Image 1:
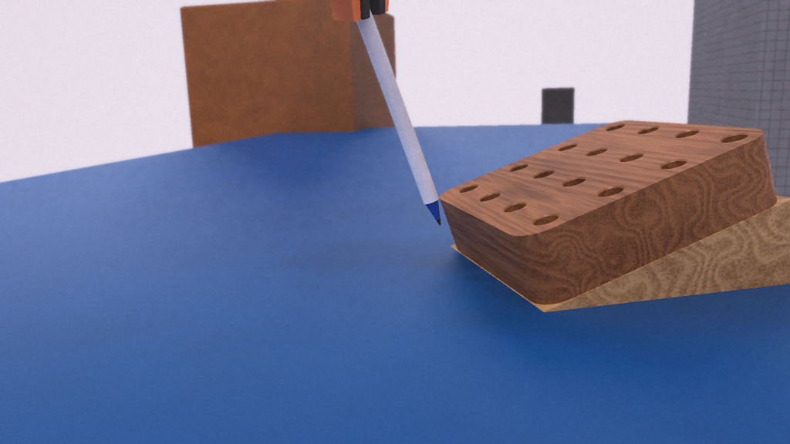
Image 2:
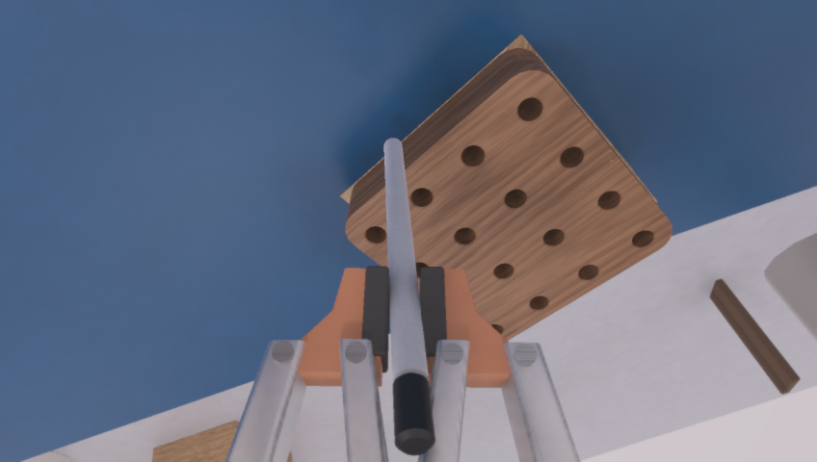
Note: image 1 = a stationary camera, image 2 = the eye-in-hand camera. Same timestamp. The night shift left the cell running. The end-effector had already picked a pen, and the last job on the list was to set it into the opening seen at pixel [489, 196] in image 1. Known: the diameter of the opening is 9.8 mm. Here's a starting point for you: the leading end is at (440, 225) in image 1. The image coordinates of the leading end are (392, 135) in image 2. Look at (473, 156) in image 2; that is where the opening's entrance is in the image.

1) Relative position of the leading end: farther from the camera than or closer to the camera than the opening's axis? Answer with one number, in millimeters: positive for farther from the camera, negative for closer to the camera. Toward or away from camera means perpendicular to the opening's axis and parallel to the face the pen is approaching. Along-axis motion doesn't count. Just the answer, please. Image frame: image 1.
-24.3
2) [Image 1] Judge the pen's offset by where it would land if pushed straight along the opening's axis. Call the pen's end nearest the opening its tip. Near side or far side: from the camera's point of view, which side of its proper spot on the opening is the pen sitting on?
Near side
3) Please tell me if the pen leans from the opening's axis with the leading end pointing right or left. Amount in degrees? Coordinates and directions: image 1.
Right, 0.9°
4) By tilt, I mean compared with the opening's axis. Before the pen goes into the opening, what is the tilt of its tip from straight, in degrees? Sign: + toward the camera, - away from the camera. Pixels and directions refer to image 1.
+4.1°
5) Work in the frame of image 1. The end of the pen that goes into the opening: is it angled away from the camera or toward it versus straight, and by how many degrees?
Toward the camera, 4.1°
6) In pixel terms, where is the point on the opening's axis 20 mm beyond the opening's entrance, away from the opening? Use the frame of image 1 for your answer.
(476, 157)
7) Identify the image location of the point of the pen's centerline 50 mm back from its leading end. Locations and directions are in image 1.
(400, 117)
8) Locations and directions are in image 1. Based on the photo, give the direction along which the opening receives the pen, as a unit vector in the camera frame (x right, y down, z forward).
[0.34, 0.91, 0.26]
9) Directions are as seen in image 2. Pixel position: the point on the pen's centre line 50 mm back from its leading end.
(396, 194)
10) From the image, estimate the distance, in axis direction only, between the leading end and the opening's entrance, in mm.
1.7 mm
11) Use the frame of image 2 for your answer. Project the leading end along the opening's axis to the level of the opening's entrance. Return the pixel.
(392, 133)
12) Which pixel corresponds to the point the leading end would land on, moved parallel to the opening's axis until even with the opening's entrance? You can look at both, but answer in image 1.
(441, 228)
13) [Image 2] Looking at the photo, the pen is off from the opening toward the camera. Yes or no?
Yes
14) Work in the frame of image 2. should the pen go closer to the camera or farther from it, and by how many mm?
farther from the camera, 14.2 mm
